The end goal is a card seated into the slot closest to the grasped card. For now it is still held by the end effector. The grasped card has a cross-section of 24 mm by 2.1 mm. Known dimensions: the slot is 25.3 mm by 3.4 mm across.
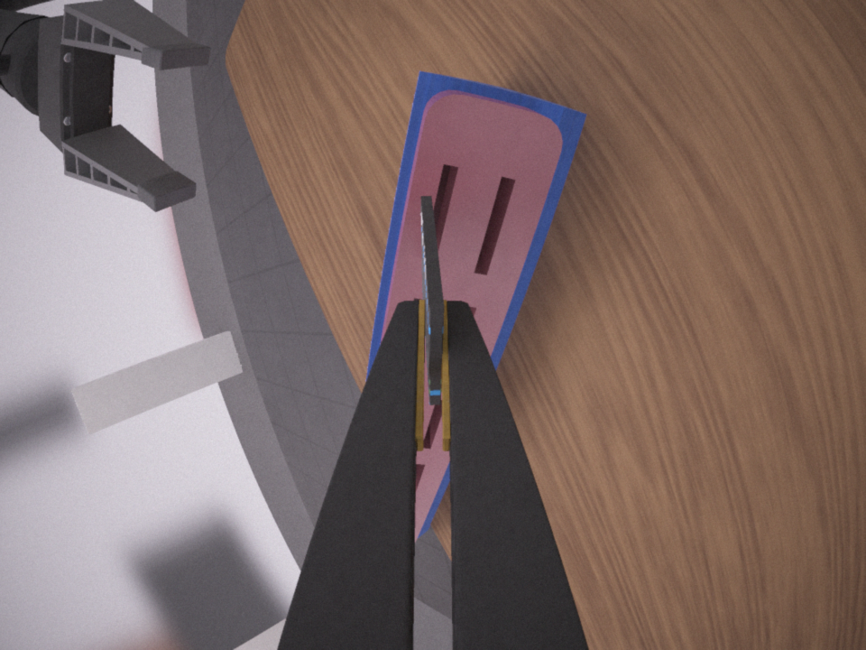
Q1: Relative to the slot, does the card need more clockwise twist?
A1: Yes.

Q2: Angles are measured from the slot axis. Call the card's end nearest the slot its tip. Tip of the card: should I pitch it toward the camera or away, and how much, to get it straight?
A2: Away, 10°

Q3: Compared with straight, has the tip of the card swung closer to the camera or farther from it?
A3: closer

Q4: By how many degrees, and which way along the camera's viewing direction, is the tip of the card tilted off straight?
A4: 10° toward the camera

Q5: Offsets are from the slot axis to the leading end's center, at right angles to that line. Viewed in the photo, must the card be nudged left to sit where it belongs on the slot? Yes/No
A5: No

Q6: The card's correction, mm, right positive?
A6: 3.4 mm

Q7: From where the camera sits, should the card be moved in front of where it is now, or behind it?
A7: in front

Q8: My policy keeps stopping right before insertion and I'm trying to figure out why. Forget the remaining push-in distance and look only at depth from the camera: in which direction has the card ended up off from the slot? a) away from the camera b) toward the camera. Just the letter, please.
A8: a
